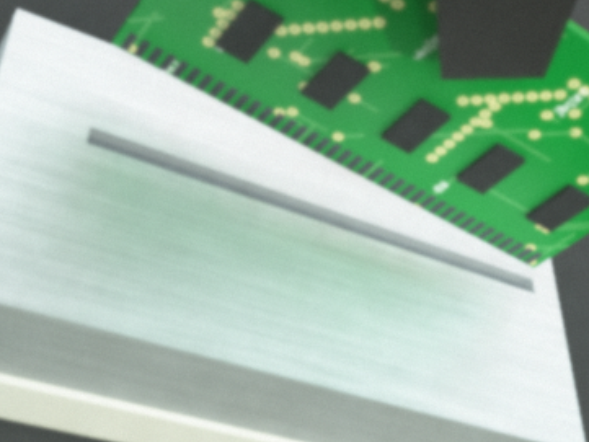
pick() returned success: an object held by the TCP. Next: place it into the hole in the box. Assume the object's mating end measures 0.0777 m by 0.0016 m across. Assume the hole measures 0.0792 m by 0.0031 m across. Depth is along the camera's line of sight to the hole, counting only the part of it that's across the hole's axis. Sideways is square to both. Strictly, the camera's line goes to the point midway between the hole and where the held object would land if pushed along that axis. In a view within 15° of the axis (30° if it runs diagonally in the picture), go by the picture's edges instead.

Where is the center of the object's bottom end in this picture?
[342, 163]
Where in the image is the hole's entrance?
[335, 218]
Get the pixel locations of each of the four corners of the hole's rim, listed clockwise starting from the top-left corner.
[92, 127], [531, 278], [533, 293], [89, 143]
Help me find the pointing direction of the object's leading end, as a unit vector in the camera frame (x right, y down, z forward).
[-0.56, 0.52, 0.64]
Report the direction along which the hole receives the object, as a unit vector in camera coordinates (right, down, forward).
[-0.52, 0.56, 0.64]
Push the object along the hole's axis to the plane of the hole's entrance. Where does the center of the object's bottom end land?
[322, 184]
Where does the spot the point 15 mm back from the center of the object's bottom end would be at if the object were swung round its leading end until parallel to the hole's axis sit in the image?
[396, 106]
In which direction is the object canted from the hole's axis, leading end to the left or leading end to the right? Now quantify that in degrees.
3° left
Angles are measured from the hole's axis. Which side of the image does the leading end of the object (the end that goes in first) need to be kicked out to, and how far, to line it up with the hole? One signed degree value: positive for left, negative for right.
-3°
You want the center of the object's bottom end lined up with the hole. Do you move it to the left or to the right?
Right
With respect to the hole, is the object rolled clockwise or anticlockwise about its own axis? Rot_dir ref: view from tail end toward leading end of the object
Clockwise
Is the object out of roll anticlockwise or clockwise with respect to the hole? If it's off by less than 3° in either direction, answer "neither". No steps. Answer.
Clockwise
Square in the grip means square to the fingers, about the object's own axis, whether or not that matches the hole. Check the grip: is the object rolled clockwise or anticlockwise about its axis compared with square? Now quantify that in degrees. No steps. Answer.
7° clockwise
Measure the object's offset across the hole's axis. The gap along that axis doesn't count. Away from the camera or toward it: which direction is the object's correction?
Toward the camera.
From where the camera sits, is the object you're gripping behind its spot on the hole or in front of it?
Behind
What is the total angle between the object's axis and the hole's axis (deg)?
3
